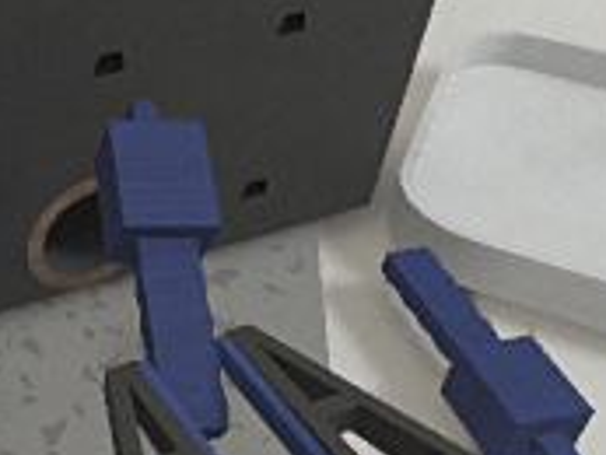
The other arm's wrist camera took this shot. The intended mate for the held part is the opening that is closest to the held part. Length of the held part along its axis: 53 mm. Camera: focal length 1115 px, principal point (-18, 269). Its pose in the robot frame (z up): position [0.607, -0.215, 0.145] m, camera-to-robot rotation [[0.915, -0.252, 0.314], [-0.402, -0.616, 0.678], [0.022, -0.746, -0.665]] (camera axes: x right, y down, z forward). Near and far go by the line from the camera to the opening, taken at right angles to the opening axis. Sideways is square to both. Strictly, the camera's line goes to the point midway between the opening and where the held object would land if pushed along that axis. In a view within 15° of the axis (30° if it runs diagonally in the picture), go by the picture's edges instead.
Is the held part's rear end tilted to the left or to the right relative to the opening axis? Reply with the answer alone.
Left
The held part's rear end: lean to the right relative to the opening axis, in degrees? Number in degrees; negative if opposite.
-27
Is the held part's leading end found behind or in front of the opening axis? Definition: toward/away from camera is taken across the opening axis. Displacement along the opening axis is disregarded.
Behind
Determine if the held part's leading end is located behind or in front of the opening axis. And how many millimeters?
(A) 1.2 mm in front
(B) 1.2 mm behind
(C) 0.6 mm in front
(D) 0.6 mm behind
B
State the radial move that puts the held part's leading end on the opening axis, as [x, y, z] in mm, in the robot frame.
[0.0, 0.0, 1.6]
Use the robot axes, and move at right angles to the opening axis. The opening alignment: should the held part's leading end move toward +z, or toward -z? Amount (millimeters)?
+z, 1.6 mm
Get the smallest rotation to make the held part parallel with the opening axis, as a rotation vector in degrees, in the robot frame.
[-21, 0, 18]
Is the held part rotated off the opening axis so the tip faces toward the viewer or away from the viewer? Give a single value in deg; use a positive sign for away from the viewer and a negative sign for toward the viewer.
-4
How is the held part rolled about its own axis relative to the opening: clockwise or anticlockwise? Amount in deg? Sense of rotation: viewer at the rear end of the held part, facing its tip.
Hard to tell from this view: somewhere between 7° clockwise and 25° anticlockwise. A closer look or another angle would help.
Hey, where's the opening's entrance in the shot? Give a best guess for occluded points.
(109, 63)
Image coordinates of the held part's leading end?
(140, 104)
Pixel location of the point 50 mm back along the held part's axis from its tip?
(190, 413)
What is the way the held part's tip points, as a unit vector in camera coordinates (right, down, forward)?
[-0.07, -0.88, 0.46]
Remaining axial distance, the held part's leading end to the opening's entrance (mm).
10.0 mm
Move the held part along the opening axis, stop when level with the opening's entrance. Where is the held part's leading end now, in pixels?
(108, 72)
